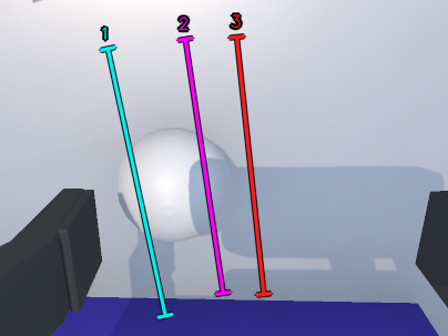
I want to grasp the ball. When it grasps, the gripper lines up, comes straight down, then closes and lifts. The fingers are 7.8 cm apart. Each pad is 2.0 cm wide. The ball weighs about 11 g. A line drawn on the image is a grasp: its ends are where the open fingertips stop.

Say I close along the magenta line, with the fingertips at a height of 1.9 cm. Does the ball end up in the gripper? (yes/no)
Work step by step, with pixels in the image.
Open fingertips: [185, 39] and [223, 293]
Way in: clear.
The fingers overlap it by 1.4 cm from their tips.
Width at the pads: 3.1 cm
Once gripped, the pads press on it about 10° from head-on.
Weight: about 11 g
Center of mass: [174, 184], 0.8 cm horizontally from the middle of where it's gripped
The pads can hold that.
Answer: yes
